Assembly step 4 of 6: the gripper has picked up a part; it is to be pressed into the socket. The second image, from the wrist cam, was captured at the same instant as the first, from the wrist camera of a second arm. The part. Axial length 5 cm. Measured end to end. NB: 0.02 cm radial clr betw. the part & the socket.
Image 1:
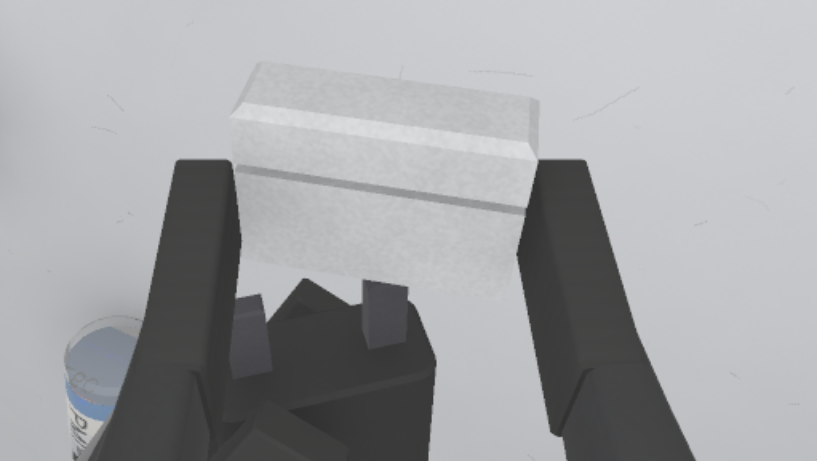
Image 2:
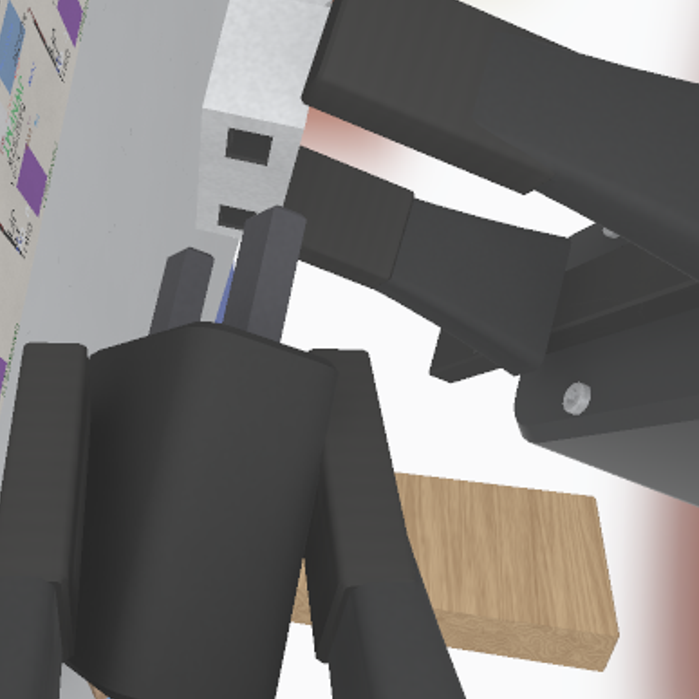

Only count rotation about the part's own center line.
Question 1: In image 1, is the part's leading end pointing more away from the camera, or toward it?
toward
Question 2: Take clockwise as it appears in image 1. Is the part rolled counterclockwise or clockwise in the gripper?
counterclockwise
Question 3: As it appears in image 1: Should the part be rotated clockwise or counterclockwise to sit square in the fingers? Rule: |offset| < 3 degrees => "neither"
clockwise
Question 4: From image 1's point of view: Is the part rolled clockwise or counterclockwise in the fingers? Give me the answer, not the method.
counterclockwise
